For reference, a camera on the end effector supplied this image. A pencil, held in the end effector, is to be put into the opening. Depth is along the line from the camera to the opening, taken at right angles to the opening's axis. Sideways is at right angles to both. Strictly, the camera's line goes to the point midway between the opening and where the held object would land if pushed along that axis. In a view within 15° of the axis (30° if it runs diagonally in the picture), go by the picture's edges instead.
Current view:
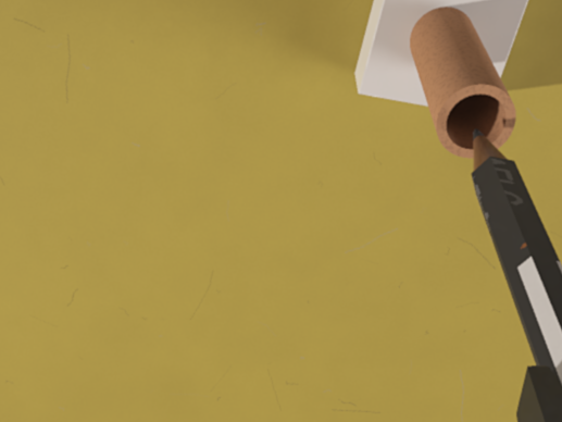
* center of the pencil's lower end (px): (475, 130)
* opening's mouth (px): (475, 122)
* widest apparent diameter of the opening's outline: 62 px
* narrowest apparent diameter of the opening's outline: 53 px
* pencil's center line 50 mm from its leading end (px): (520, 240)
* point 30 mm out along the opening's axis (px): (500, 181)
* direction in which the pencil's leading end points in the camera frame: [0.08, -0.60, 0.80]
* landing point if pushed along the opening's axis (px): (474, 128)

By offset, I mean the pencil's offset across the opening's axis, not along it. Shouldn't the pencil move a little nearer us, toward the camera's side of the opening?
Yes

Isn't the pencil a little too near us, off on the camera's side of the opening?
No
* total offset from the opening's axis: 0.14 cm
